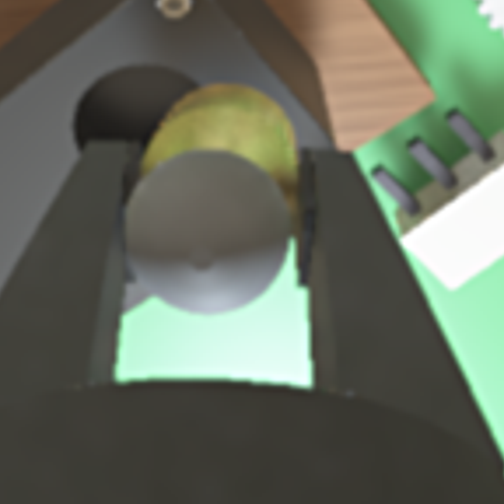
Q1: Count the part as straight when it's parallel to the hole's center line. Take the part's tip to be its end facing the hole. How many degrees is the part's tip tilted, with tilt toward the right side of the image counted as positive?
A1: 5°
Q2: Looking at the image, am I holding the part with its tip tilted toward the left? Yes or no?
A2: No
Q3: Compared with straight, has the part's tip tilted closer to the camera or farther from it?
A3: Farther from the camera.
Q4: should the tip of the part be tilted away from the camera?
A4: no
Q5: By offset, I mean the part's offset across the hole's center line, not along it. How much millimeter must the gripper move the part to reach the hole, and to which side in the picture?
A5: 15.7 mm to the left
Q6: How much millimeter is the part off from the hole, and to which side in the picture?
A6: 15.7 mm to the right
